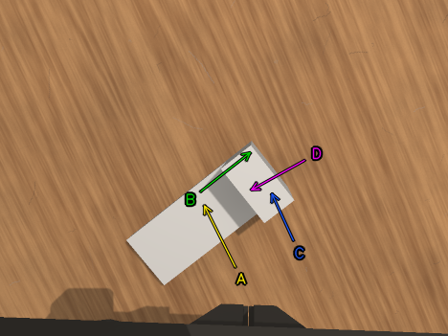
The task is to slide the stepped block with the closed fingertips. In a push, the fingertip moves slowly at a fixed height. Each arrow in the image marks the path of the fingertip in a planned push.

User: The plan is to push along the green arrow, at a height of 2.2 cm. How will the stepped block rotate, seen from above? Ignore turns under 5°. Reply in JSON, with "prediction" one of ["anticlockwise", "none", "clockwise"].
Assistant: {"prediction": "clockwise"}
